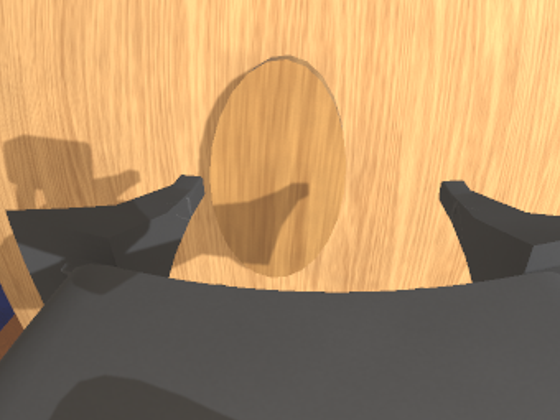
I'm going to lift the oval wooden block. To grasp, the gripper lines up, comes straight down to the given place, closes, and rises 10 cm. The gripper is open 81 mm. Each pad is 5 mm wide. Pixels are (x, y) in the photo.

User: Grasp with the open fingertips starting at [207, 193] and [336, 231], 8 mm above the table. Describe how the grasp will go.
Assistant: It's held firmly, and lifts cleanly.
